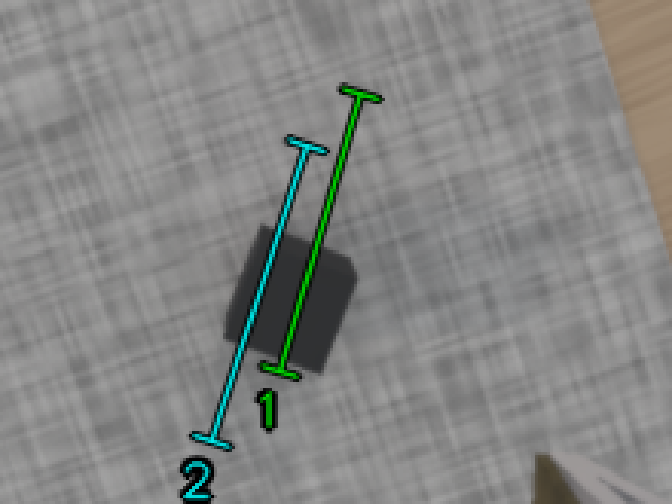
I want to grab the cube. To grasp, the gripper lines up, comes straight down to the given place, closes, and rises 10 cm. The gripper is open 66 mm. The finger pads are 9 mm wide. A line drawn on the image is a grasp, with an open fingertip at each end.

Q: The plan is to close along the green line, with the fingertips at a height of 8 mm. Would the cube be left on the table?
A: No.
